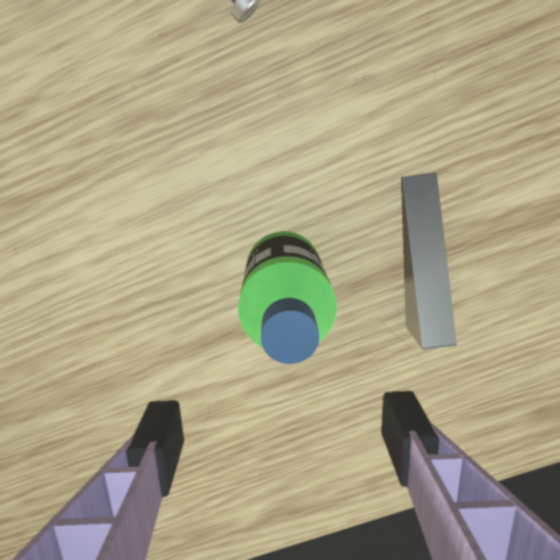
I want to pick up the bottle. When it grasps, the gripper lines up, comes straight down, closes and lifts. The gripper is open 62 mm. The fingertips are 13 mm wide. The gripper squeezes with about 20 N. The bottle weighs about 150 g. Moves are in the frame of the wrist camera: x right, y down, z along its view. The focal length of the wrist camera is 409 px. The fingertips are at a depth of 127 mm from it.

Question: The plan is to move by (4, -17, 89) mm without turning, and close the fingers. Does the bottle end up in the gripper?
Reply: Yes

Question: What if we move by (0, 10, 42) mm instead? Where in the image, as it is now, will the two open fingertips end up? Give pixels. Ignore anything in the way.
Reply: (206, 409) and (355, 403)

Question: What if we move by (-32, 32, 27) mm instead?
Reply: (114, 481) and (278, 474)

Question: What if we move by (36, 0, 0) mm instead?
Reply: (297, 421) and (496, 413)

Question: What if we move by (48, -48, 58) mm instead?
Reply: (318, 271) and (455, 266)
